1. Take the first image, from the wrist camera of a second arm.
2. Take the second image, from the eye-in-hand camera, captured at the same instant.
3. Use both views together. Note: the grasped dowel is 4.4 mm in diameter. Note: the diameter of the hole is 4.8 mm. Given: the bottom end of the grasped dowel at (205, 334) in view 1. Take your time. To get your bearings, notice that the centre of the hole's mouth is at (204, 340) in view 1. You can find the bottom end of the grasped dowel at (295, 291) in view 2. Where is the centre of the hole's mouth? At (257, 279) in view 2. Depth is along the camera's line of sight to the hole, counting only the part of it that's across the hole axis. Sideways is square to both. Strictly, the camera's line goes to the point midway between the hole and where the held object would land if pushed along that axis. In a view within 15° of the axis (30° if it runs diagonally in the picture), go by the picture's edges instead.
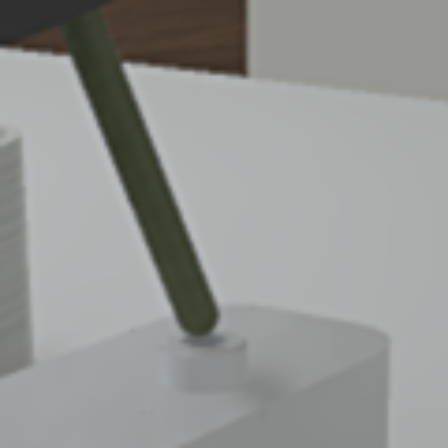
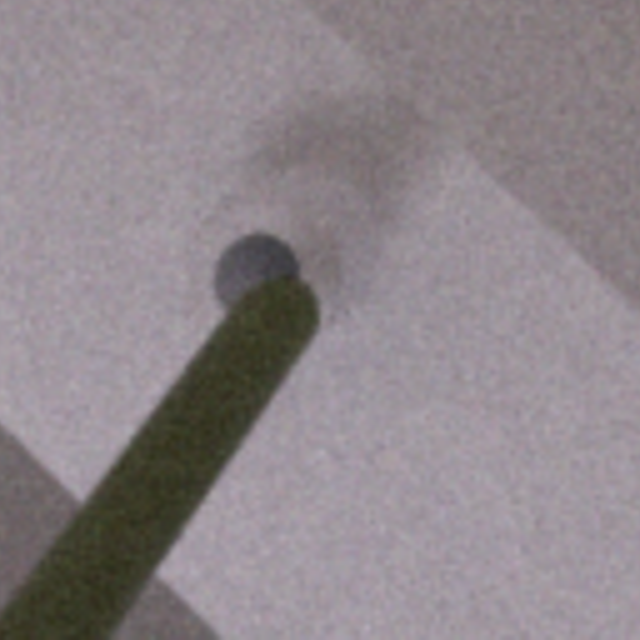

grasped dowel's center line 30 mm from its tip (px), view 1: (92, 50)
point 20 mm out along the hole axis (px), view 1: (201, 144)
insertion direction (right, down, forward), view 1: [0.04, 0.93, 0.37]
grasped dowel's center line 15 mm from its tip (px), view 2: (107, 554)
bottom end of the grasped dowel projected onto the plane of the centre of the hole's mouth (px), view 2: (311, 279)
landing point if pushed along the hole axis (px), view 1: (205, 349)
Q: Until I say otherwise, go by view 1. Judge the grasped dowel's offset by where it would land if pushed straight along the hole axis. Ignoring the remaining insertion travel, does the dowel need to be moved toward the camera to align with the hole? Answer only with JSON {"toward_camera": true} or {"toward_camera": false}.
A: {"toward_camera": false}
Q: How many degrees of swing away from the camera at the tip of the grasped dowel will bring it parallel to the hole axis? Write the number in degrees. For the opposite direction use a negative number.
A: -1
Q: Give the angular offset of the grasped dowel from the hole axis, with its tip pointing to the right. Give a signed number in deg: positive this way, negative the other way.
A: +20
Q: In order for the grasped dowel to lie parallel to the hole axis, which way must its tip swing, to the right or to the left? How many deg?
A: left, 20 deg
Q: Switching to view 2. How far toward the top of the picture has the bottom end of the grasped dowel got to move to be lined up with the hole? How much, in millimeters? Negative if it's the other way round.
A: +1.7
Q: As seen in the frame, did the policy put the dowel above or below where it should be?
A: Below
